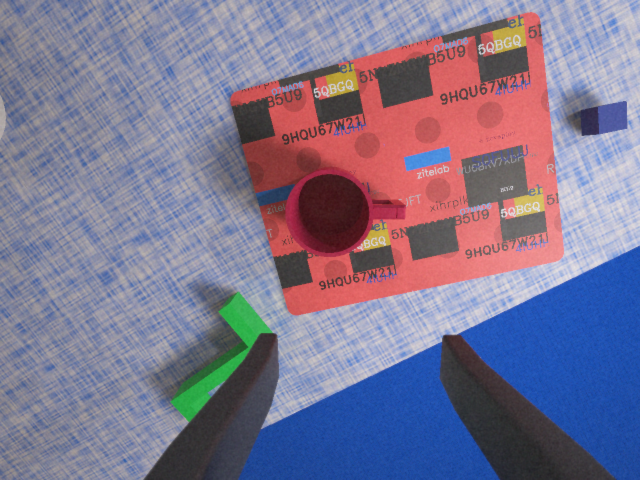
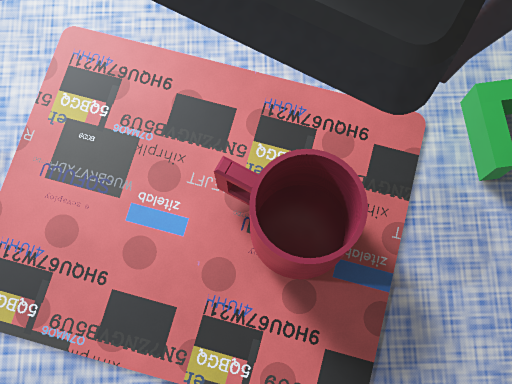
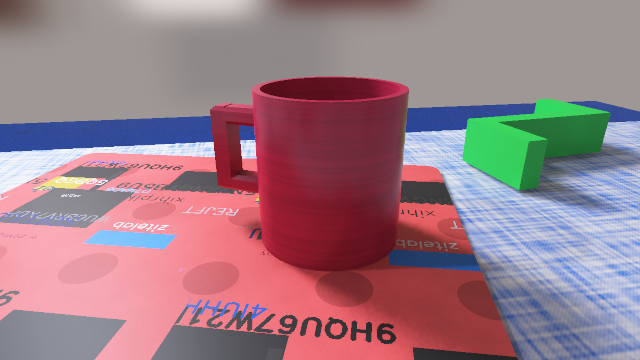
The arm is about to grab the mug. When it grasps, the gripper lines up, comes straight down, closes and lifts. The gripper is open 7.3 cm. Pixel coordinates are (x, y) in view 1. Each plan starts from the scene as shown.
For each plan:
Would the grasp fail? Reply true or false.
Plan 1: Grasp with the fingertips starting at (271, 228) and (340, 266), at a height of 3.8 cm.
true
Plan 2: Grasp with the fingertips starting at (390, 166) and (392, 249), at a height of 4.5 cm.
false
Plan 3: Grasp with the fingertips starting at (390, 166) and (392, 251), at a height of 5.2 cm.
false
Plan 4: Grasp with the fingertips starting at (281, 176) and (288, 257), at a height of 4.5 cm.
true
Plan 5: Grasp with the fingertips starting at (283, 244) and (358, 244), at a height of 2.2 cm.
true
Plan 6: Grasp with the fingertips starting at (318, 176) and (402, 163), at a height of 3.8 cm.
true
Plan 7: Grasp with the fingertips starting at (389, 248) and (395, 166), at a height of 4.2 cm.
false
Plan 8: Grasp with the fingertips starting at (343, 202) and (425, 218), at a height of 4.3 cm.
false
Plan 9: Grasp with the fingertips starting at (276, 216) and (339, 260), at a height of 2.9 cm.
true
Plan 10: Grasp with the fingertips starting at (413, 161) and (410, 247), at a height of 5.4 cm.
false
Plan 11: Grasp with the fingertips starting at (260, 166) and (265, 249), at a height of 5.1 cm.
true
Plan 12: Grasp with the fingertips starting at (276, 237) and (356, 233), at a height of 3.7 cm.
true
